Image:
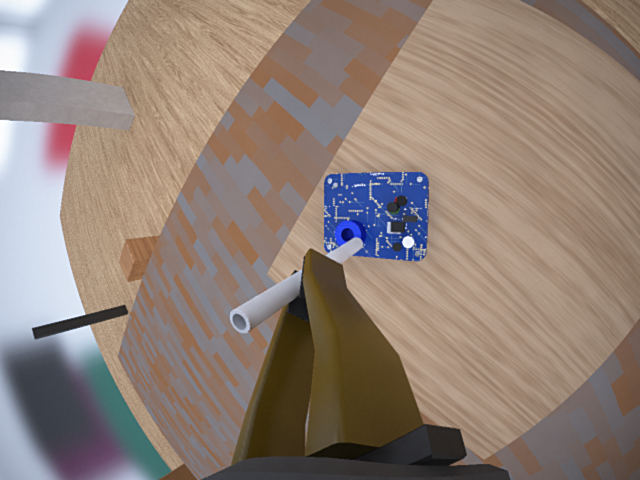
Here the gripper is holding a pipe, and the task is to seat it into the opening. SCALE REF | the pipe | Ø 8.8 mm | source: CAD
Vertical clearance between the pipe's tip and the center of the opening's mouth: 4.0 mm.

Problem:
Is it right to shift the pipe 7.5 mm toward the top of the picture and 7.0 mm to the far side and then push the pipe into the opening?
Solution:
Not yet. Tilt the pipe's back end 6° toward the top of the picture, pivoting on its tip. Then make that move, and guide it straight in.
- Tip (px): x=356, y=243
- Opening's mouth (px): x=347, y=235
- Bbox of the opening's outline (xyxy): [341, 227, 353, 242]
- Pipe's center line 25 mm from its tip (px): x=343, y=252
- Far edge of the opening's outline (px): x=341, y=236
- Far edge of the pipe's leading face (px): x=351, y=245
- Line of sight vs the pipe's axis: 22°
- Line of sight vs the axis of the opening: 24°
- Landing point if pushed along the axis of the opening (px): x=358, y=243
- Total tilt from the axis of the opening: 7°
